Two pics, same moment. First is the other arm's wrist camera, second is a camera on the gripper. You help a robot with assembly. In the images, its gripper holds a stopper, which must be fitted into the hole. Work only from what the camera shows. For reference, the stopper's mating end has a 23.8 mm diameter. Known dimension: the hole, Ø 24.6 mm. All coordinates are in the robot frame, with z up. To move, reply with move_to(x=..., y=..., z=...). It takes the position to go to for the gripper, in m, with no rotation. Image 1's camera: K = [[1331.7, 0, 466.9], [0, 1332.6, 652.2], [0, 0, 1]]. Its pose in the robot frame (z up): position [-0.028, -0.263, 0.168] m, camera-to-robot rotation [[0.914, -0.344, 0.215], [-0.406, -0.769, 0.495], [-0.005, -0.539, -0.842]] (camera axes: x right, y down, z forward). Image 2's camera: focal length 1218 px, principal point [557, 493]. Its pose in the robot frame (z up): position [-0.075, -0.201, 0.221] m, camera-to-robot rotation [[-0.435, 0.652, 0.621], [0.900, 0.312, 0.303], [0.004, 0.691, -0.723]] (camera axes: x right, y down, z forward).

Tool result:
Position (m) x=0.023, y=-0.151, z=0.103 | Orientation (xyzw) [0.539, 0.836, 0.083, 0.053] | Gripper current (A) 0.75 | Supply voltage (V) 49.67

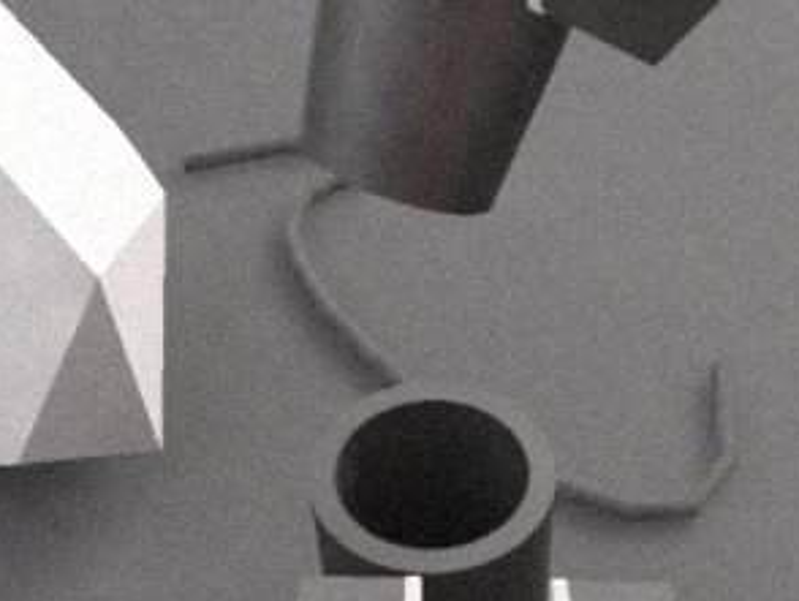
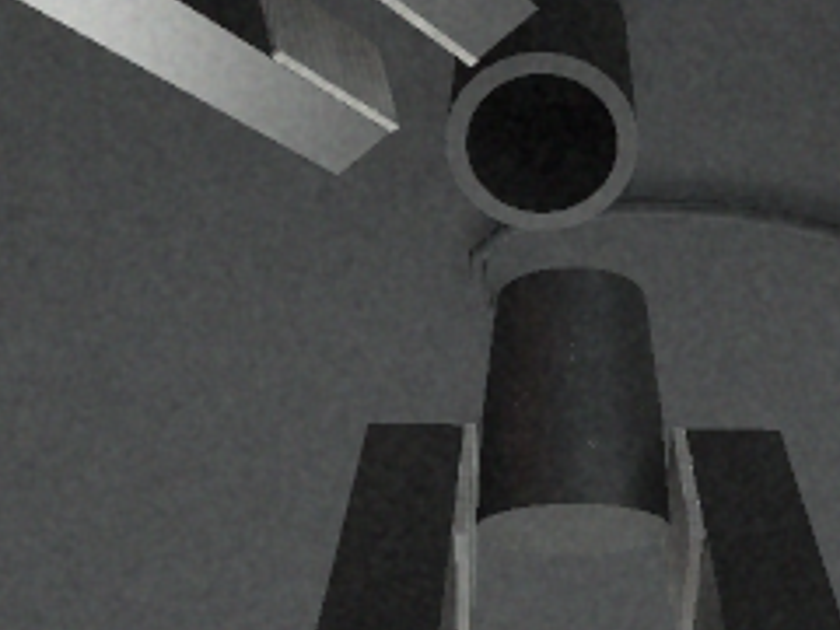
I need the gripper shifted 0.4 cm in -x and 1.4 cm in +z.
move_to(x=0.019, y=-0.151, z=0.117)
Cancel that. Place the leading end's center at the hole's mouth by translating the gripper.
move_to(x=0.024, y=-0.155, z=0.061)
